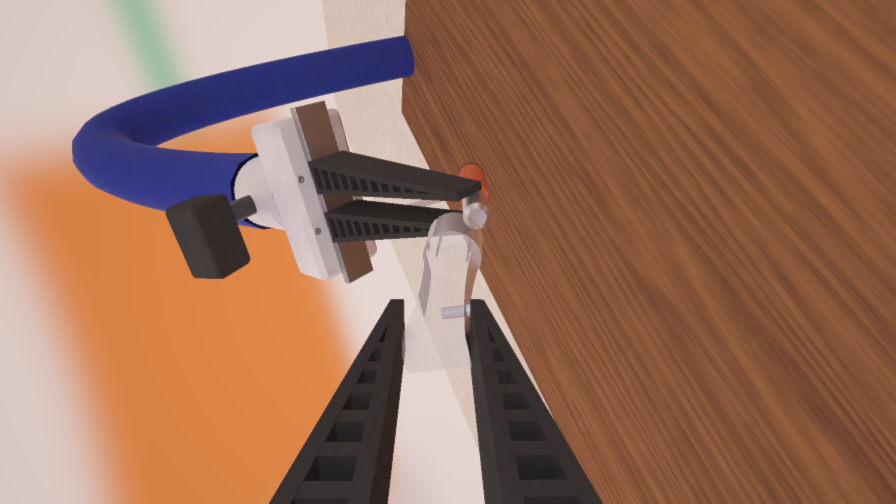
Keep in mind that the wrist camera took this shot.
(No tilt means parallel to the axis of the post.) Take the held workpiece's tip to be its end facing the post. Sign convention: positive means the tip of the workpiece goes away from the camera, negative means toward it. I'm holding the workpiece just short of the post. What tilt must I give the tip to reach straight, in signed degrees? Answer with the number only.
5
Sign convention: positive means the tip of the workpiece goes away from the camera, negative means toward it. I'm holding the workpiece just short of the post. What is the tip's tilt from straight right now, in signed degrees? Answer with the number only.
-5
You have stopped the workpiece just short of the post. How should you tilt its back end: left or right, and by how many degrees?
Right, 5°
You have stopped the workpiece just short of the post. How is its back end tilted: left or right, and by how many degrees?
Left, 5°
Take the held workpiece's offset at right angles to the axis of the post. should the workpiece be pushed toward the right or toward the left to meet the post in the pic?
toward the right
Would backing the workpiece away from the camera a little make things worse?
Yes
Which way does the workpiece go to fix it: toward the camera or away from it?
Toward the camera, 4.7 mm.
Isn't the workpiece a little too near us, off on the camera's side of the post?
No
